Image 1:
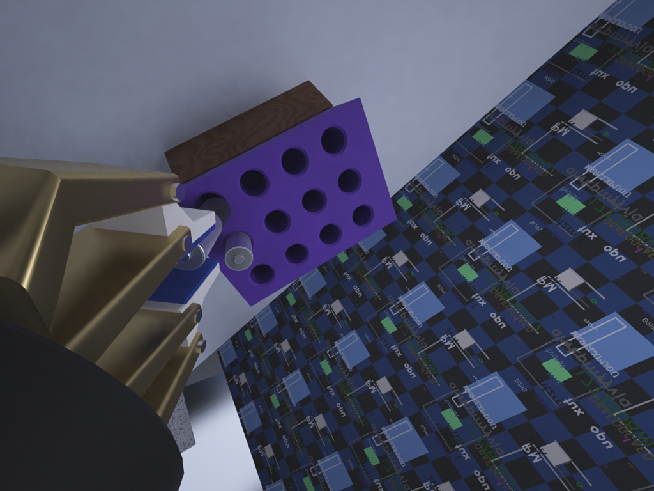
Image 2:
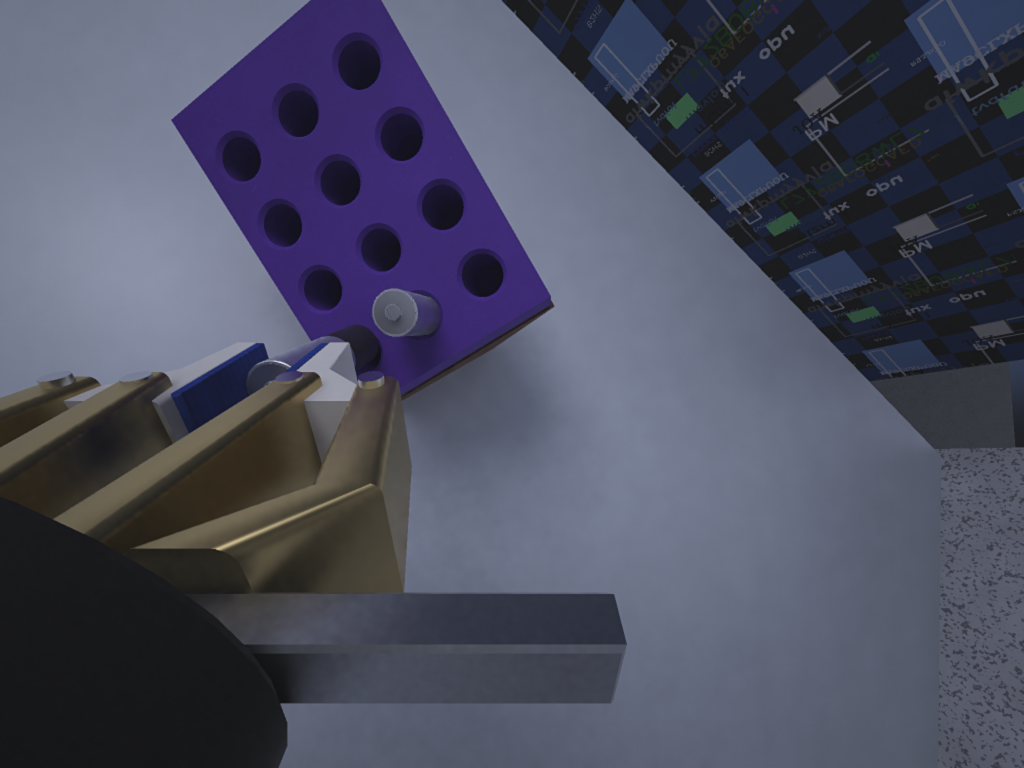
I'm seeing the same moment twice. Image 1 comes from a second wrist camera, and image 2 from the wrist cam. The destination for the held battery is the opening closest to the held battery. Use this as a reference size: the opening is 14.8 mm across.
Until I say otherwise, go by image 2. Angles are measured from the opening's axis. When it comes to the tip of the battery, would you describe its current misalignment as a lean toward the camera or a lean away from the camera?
Away

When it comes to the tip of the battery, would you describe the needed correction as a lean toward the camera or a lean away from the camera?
Toward

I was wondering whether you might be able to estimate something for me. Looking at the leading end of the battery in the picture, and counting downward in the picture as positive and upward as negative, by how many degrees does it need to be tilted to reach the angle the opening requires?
+11°

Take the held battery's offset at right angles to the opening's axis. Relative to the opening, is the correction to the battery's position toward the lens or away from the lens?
Away from the lens

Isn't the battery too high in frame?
Yes

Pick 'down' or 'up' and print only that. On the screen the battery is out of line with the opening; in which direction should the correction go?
down
